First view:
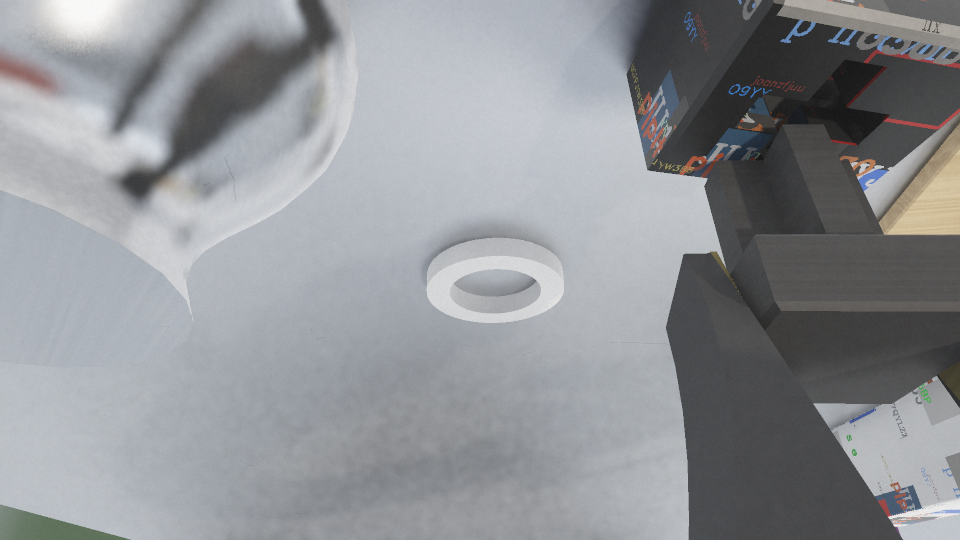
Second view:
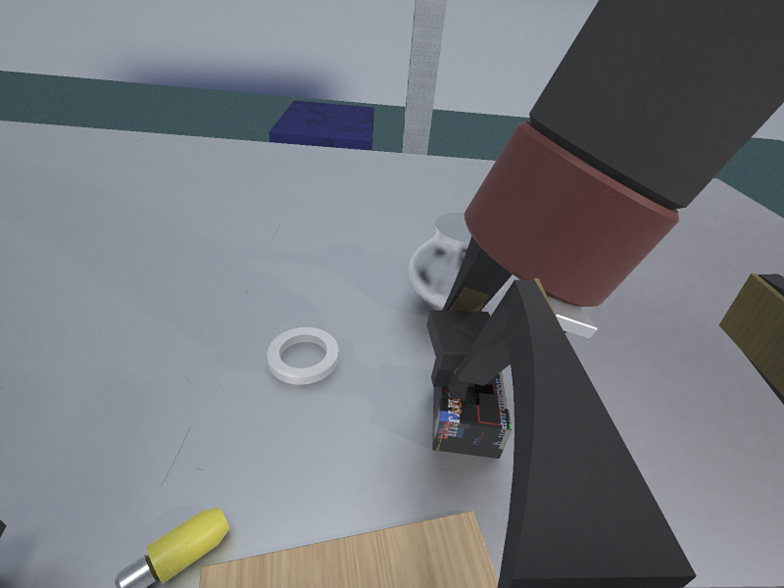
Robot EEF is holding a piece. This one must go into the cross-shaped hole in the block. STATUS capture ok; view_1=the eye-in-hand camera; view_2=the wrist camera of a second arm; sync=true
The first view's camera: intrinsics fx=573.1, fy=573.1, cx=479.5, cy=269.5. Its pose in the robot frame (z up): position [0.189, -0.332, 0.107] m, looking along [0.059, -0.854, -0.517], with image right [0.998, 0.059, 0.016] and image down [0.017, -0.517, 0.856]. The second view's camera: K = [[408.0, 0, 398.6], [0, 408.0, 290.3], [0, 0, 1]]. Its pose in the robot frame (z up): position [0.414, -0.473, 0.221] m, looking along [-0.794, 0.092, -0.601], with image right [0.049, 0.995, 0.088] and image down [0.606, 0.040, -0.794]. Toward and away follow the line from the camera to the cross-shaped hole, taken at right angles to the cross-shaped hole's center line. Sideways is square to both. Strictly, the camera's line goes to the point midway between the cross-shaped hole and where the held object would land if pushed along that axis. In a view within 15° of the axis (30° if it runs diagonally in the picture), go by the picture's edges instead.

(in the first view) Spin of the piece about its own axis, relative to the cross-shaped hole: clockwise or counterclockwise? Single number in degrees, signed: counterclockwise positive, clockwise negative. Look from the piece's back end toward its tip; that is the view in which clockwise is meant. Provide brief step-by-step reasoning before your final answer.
Across its tip, its midline runs from (709, 173) to (839, 173)
Matched to the cross-shaped hole, that would run from (715, 164) to (831, 183)
So it's rolled about 13° counterclockwise
Answer: 13
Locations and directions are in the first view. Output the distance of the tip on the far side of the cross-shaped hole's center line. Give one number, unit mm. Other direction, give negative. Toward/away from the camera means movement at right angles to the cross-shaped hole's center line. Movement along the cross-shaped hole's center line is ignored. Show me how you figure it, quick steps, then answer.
The first view: tip at (774, 173), cross-shaped hole at (811, 121)
The second view: tip at (452, 381), cross-shaped hole at (471, 386)
Let g be the gap along the axis, d the offset away from the first view's camera, and s the offset to the right in the first view
s ≈ -9.0 mm
In the first view it looks 6.6 mm out along the axis: 0.79 g + 0.62 d + 0.03 s = 6.6
In the second view it looks -1.0 mm out along the axis: 0.67 g - 0.66 d - 0.33 s = -1.0
Solving: g = 2.2 mm, d = 8.3 mm
Answer: 8.3
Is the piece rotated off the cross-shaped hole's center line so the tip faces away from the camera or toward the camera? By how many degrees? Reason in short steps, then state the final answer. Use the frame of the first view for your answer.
If it were straight, the piece would be seen about 55° from end-on
It's seen about 52° from end-on
Its back end leans 55 - 52 = 3° toward the camera, so its tip points away from the camera
Answer: 3 deg away
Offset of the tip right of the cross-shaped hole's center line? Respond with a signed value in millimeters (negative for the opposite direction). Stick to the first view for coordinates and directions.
-9.0
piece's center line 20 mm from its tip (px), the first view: (804, 255)
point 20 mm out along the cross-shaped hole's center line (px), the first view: (850, 208)
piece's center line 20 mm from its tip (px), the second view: (459, 358)
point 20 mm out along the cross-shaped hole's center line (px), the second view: (478, 364)
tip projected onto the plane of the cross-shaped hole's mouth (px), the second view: (451, 384)
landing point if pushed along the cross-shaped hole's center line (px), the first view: (771, 165)
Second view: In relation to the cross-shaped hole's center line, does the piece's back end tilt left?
no
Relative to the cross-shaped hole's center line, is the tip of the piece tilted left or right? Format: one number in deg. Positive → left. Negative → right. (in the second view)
2
